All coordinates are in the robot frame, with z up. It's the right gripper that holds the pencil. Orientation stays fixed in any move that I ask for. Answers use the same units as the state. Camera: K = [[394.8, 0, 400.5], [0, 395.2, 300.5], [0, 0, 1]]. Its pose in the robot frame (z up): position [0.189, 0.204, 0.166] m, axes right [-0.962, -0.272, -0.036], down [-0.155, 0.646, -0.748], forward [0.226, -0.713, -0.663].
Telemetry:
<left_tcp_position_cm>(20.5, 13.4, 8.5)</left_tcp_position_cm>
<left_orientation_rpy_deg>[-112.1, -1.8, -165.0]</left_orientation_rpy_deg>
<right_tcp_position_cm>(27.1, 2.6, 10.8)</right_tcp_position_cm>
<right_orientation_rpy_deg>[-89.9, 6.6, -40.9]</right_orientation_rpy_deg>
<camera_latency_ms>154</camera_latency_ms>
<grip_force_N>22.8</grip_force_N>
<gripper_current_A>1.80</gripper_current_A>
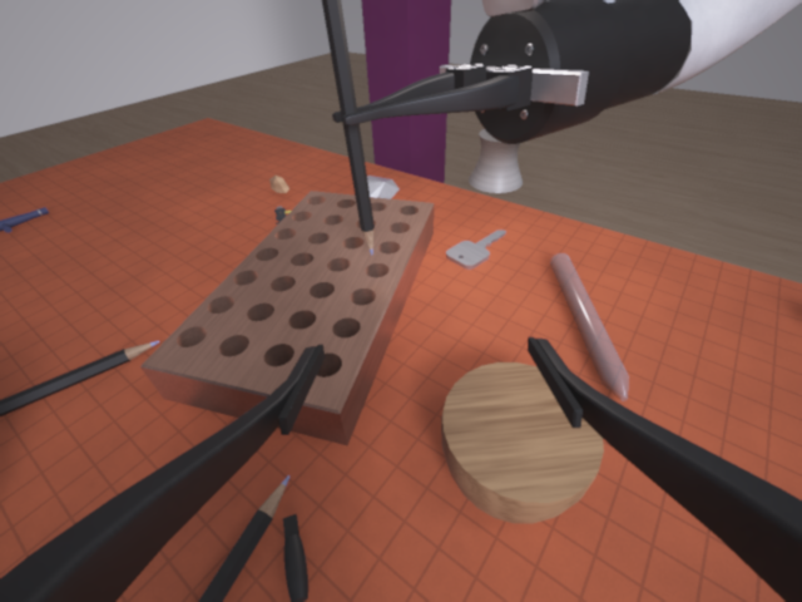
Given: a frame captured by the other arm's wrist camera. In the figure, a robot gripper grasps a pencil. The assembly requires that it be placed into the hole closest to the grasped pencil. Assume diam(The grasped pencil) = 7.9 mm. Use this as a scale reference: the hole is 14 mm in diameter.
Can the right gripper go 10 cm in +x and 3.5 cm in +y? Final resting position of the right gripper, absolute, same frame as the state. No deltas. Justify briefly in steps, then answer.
Now at (27.1, 2.6, 10.8)
Move by (10.0, 3.5, 0.0)
x: 27.1 + 10.0 = 37.1
y: 2.6 + 3.5 = 6.1
z: 10.8 + 0.0 = 10.8
So: (37.1, 6.1, 10.8)
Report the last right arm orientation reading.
[-89.9, 6.6, -40.9]
